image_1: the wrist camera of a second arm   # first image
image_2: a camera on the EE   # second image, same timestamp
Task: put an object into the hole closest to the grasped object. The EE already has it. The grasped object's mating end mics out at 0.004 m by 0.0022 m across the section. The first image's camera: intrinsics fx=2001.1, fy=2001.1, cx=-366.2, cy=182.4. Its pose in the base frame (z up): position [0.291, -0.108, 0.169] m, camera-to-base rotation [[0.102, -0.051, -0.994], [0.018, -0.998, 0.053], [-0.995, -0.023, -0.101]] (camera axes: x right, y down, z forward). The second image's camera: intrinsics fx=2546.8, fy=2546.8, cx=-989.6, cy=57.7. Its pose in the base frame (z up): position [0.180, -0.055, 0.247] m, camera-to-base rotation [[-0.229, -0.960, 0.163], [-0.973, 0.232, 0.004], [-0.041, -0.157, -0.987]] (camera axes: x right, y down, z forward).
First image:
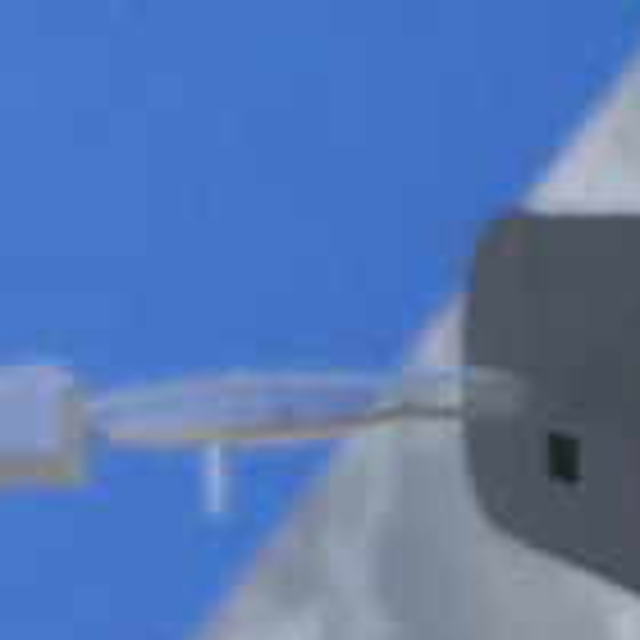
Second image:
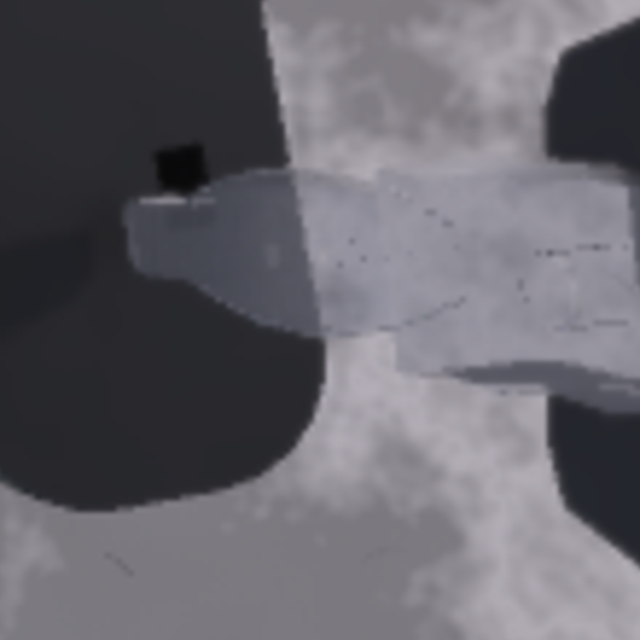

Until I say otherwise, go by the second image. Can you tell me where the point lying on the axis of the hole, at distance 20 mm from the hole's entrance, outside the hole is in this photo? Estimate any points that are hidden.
(376, 209)
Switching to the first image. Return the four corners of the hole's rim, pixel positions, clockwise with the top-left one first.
(547, 429), (579, 439), (578, 487), (546, 476)
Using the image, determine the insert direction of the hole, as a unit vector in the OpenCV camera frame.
[1.00, 0.01, -0.06]
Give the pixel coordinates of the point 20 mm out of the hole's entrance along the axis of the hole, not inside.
(209, 450)
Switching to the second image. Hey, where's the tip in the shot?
(139, 233)
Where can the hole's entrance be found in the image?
(185, 187)
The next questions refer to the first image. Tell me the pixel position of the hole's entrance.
(562, 458)
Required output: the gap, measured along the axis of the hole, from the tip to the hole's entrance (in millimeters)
1.8 mm
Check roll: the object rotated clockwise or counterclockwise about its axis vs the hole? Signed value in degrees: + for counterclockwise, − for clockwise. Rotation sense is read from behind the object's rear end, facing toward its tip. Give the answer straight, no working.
-4
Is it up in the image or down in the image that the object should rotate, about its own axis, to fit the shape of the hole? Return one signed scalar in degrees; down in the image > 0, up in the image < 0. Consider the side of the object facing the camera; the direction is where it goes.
-4
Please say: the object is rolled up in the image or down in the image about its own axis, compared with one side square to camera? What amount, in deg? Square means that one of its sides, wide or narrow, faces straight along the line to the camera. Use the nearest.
Can't tell exactly from this view: somewhere between 2° down and 33° down. I'd look again from closer, or from another side.
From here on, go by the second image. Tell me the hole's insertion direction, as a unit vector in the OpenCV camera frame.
[0.00, 0.00, 1.00]
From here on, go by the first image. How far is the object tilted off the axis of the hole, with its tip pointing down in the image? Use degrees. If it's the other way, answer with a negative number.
-5
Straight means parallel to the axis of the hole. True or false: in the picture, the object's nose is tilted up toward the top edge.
True
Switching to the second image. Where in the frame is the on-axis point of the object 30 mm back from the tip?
(505, 271)
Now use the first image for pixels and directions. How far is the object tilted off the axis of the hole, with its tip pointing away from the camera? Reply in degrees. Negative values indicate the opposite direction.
-1
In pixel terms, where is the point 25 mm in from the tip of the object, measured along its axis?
(88, 418)
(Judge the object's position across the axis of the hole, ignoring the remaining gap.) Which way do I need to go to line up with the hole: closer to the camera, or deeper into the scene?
Closer to the camera.
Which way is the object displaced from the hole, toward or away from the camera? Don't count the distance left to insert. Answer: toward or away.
away
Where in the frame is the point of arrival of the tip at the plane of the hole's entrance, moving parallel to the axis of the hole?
(551, 390)
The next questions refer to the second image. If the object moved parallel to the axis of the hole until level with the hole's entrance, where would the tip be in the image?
(125, 231)
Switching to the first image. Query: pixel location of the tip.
(519, 390)
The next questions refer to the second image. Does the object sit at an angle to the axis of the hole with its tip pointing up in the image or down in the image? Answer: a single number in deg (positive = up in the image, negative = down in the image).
-2
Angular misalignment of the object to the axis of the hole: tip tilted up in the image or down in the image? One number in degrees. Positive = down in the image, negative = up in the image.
2
